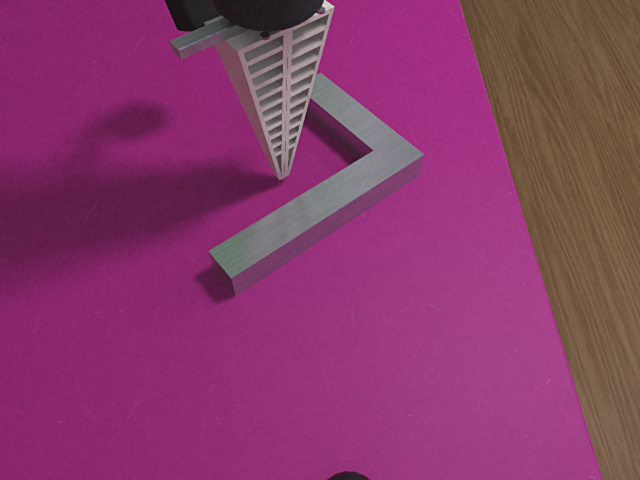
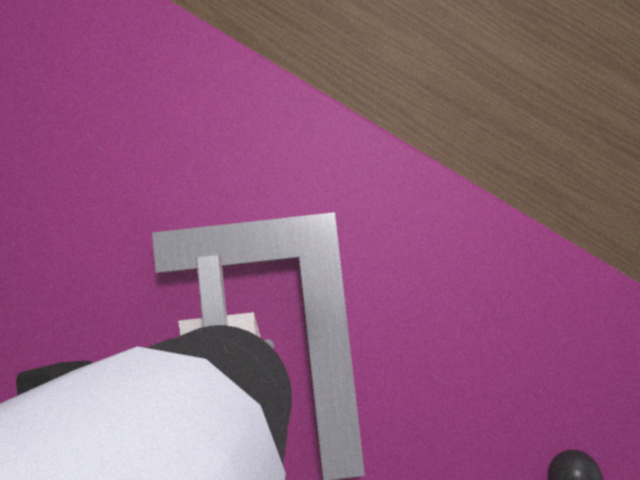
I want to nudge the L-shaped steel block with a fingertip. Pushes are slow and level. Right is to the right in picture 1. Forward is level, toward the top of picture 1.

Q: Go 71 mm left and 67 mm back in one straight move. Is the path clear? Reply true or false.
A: true
